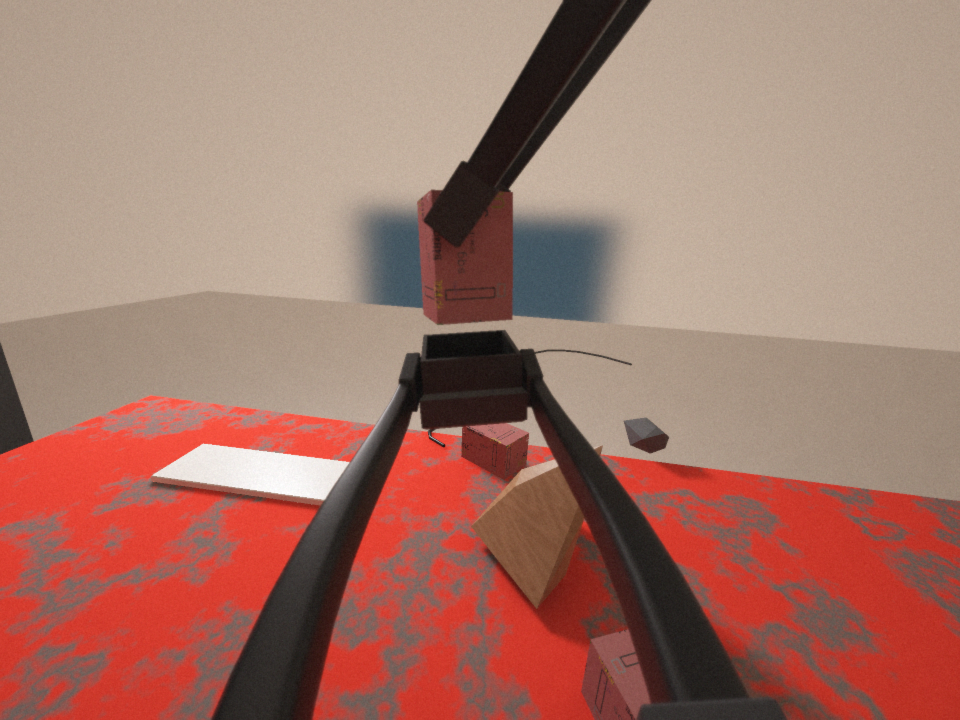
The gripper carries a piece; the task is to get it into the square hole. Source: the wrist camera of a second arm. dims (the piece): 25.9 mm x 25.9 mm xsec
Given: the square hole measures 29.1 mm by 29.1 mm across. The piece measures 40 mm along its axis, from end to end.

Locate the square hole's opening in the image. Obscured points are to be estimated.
x=467, y=343
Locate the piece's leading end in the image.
x=465, y=317
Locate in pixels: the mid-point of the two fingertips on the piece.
x=455, y=229
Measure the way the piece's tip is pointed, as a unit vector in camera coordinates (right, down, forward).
[0.02, 0.97, 0.25]
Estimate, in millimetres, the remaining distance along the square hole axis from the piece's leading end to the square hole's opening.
8.3 mm
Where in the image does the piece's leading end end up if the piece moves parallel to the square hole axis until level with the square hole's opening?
x=466, y=339
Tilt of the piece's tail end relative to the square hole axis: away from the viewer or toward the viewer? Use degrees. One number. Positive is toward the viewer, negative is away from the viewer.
-4
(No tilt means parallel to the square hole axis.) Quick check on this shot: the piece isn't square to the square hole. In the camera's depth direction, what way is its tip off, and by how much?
Toward the camera, 4°
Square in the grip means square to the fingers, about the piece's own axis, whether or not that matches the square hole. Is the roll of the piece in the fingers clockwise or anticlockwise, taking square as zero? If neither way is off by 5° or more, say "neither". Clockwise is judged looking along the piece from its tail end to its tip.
anticlockwise
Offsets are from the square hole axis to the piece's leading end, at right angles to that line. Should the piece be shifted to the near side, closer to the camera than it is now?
Yes
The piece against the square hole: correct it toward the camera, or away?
toward the camera
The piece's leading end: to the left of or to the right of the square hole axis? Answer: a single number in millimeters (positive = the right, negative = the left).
-0.4
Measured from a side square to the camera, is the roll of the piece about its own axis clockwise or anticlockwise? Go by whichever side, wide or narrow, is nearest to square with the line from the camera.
anticlockwise
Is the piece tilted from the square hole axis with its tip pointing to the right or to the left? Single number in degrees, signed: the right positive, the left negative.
-1
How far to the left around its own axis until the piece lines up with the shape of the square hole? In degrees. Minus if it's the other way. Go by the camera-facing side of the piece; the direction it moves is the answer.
12
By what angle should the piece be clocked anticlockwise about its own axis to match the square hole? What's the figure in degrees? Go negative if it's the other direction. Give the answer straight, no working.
-12
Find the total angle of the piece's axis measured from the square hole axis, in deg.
4
